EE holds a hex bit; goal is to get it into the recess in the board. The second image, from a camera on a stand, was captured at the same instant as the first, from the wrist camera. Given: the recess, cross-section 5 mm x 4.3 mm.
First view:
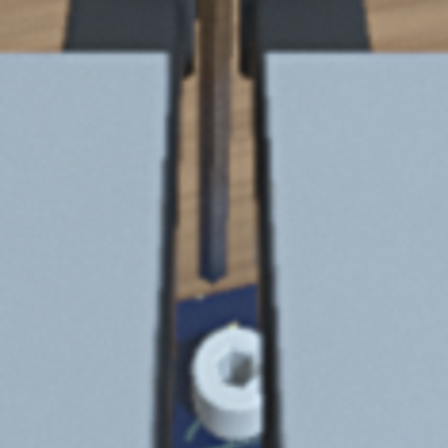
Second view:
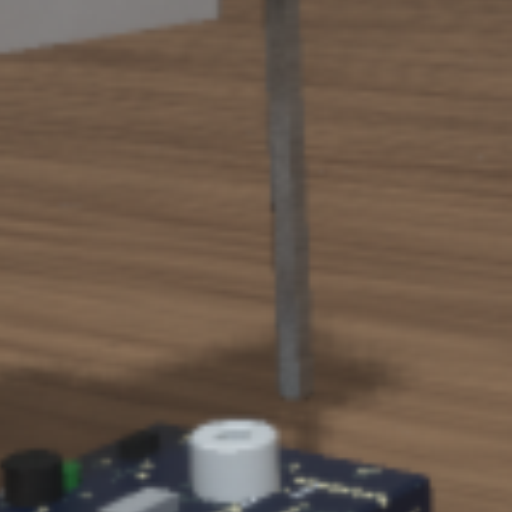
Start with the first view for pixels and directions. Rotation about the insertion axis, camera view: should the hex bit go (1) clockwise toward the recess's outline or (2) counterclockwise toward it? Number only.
2
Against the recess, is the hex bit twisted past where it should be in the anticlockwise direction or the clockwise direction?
clockwise
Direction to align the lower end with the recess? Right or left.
right
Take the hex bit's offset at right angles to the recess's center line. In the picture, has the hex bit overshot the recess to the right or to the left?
It has overshot to the left.
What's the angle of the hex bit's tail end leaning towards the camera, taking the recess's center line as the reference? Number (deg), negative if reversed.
0
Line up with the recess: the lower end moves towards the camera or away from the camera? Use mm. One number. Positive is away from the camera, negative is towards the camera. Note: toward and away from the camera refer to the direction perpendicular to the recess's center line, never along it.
-12
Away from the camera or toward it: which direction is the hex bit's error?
Away from the camera.
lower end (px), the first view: [211, 270]
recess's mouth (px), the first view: [236, 366]
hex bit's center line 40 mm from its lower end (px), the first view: [214, 44]
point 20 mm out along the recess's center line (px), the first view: [237, 261]
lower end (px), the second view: [296, 394]
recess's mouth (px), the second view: [233, 433]
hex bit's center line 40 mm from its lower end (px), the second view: [283, 65]
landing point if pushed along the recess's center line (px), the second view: [297, 404]
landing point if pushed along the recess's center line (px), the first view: [211, 275]
